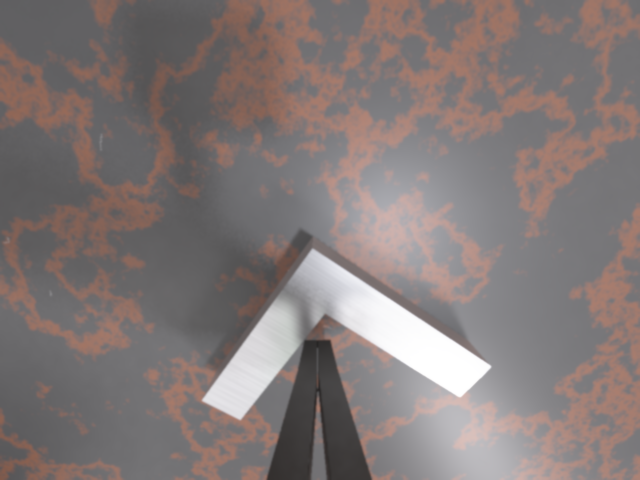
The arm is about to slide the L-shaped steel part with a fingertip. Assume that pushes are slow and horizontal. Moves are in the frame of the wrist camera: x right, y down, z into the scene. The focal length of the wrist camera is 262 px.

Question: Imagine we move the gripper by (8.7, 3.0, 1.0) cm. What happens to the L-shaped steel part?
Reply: It slides along with almost no turn.

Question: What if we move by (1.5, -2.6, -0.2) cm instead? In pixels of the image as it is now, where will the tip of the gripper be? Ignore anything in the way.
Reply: (348, 298)

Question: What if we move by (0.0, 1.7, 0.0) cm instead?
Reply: (317, 384)
